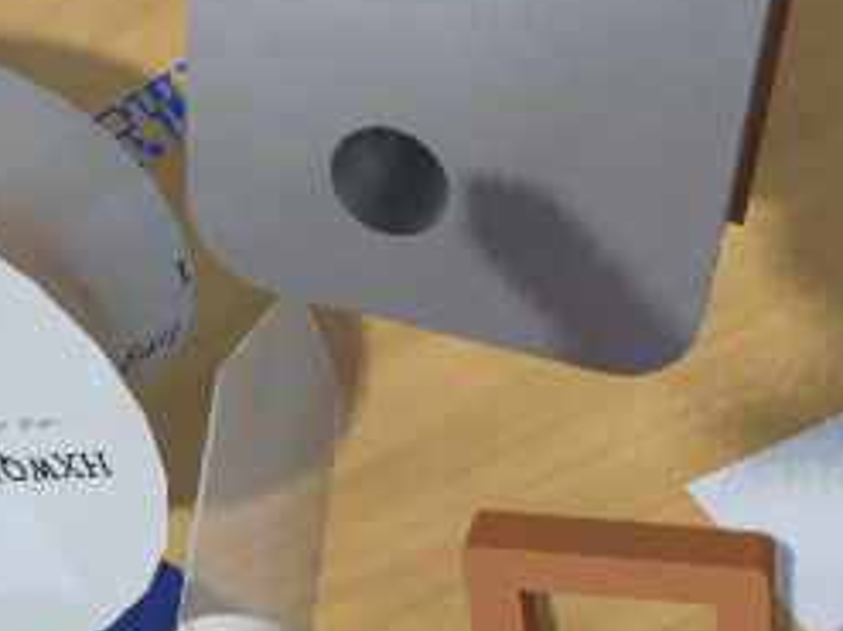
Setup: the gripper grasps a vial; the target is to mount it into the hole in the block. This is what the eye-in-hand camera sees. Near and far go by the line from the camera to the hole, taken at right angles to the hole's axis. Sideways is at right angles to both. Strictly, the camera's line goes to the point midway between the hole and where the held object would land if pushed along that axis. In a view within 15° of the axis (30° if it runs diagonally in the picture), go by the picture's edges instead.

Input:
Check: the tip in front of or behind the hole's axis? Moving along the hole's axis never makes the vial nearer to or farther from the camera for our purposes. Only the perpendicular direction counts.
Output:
in front

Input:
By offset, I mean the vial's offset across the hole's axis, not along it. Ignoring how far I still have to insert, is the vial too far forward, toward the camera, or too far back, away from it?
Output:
It's too far forward.

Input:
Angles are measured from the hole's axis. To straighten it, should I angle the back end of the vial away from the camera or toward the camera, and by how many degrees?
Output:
Toward the camera, 16 degrees

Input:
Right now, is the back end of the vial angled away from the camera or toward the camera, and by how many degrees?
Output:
Away from the camera, 16 degrees

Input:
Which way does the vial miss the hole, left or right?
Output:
left

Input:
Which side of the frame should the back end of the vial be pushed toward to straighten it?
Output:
Left

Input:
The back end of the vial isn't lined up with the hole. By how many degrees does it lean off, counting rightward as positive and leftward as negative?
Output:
+15°
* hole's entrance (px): (389, 182)
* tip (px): (291, 304)
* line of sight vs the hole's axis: 30 degrees

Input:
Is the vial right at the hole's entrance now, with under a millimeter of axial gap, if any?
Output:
no
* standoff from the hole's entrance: 30 mm
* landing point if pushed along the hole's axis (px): (375, 153)
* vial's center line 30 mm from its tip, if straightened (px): (184, 499)
